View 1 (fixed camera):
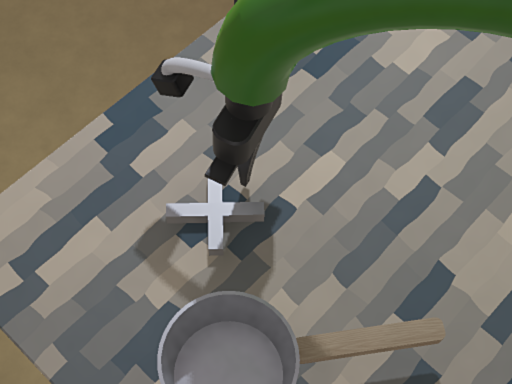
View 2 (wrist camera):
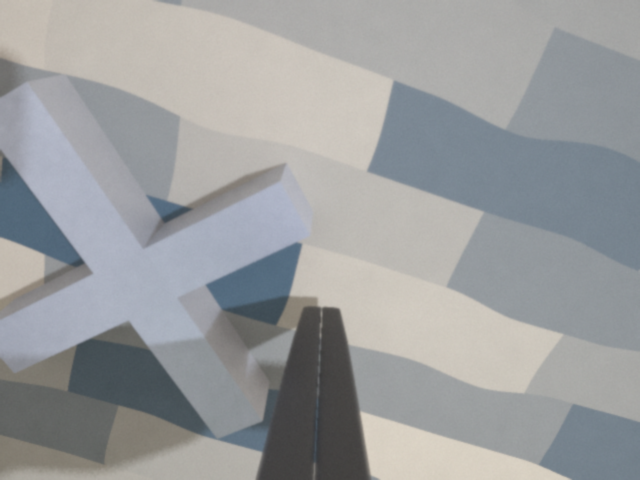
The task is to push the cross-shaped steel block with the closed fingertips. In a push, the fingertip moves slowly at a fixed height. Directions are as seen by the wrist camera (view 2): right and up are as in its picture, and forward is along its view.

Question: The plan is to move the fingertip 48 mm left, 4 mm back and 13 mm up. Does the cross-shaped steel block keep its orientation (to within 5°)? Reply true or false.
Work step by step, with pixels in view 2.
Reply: The push goes from (321, 315) to (145, 270).
In view 2, it goes mostly left.
The center of mass is at (147, 270).
The push's line passes through the center of mass.
Pushing left, through the center of mass, slides it with almost no turn.
Answer: true
